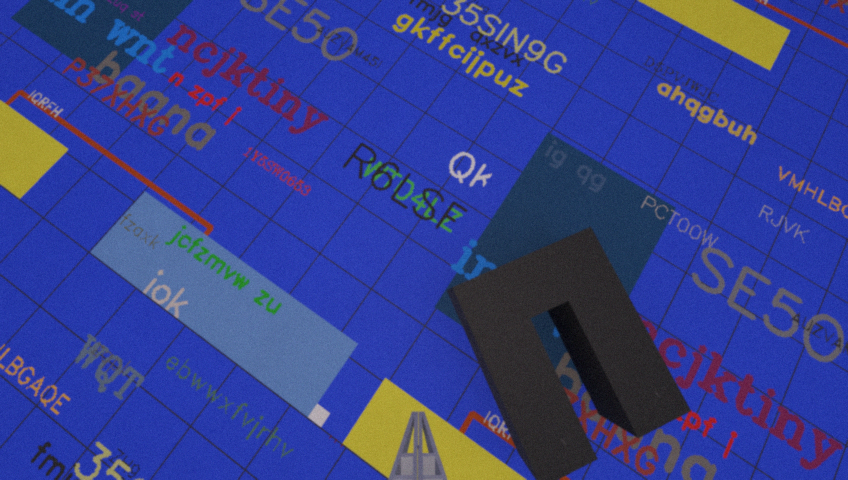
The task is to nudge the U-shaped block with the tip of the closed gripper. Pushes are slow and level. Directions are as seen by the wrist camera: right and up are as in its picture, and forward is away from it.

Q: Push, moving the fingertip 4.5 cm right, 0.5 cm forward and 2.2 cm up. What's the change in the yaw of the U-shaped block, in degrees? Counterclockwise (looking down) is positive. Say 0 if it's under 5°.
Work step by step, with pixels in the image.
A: The push goes from (418, 415) to (514, 361).
In the image, it goes mostly right.
The center of mass is at (550, 337).
The push's line passes through the center of mass.
Pushing right, through the center of mass, slides it with almost no turn.
Answer: 0
